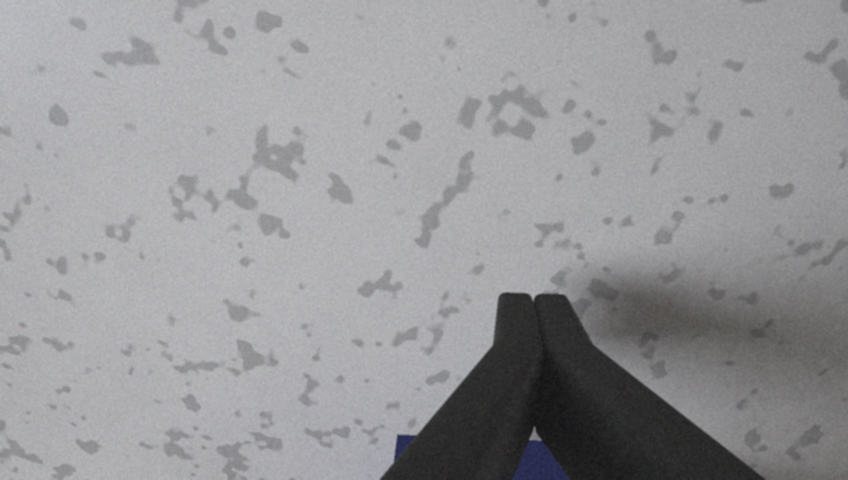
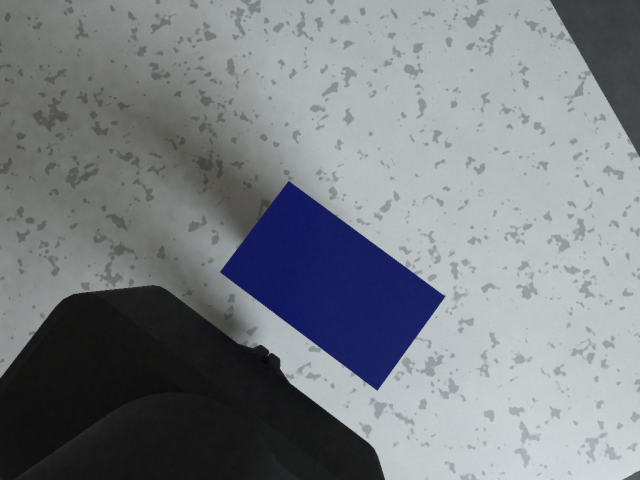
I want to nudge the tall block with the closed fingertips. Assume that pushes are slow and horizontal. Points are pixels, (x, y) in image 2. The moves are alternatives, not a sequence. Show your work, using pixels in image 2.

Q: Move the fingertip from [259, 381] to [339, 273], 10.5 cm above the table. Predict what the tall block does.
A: Center of mass: [328, 279]
The push is 10.5 cm up, and the edge of the base is 1.7 cm past the center of mass.
Tipping takes table friction over about 0.2, and most tables have more.
Answer: It starts to tip over.

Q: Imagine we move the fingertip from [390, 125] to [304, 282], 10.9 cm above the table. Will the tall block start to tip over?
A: Center of mass: [328, 279]
The push is 10.9 cm up, and the edge of the base is 2.0 cm past the center of mass.
Tipping takes table friction over about 0.2, and most tables have more.
Answer: Yes.
